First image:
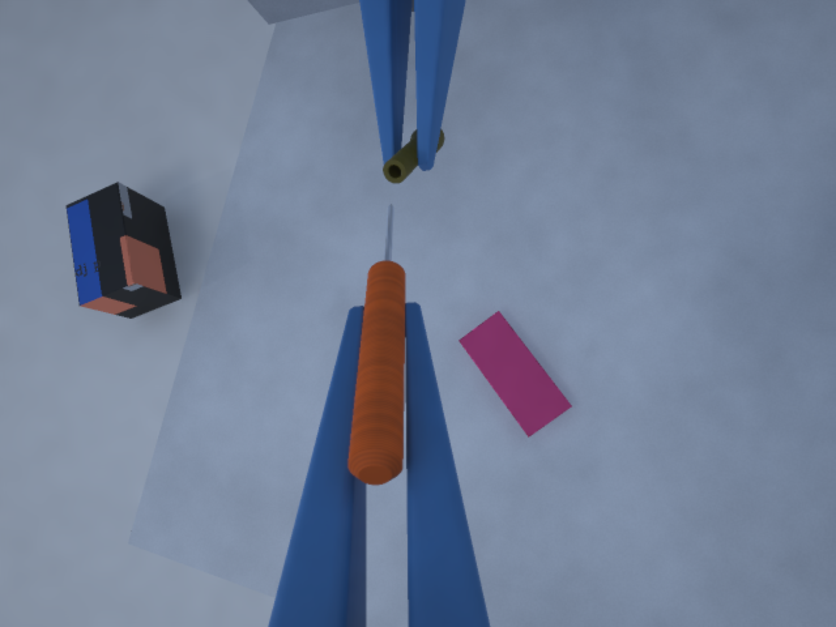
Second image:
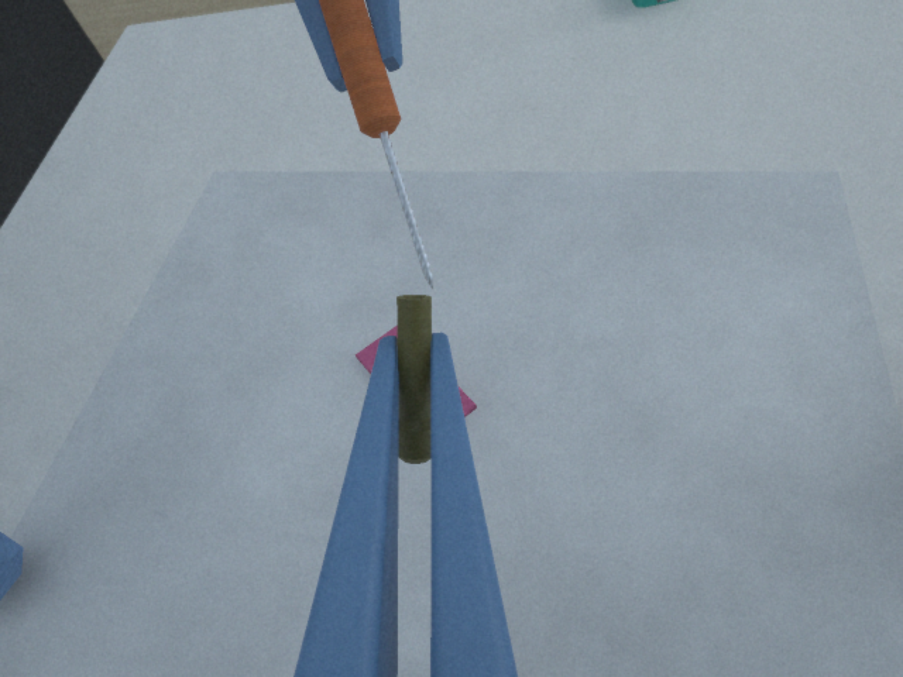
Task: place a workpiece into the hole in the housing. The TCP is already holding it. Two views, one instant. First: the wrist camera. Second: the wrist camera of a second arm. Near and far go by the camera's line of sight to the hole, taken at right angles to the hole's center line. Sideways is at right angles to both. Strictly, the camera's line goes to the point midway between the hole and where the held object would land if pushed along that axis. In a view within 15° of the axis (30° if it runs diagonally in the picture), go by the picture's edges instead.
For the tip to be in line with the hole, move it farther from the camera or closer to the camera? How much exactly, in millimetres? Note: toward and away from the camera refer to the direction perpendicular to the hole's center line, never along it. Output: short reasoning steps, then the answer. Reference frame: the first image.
The first image: tip at (391, 203), hole at (394, 171)
The second image: tip at (432, 288), hole at (414, 296)
Let g be the gap along the axis, d the offset away from the first image's camera, and s the offset to the right in the first image
s ≈ 6.1 mm
In the first image it looks 7.4 mm out along the axis: 0.49 g + 0.87 d - 0.03 s = 7.4
In the second image it looks 1.9 mm out along the axis: 0.99 g + 0.07 d + 0.13 s = 1.9
Solving: g = 0.5 mm, d = 8.4 mm
=> 8.4 mm closer
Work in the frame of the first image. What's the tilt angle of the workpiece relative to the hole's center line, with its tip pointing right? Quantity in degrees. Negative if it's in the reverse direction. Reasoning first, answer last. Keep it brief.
Tip at (391, 203)
50 mm back along its center line: (385, 301)
If it were straight, that would be at (317, 282)
The difference has a component of 60.6 px right
At about 4.08 px/mm, that's 60.6 / 4.08 = 14.9 mm
Its rear end leans asin(14.9 / 50) = 17° that way, so its tip points left
=> -17
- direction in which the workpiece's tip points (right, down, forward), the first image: [-0.01, -0.63, 0.77]
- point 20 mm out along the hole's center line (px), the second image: (413, 203)
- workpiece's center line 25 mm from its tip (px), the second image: (399, 185)
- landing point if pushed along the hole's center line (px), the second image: (432, 290)
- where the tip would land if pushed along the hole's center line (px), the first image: (391, 203)
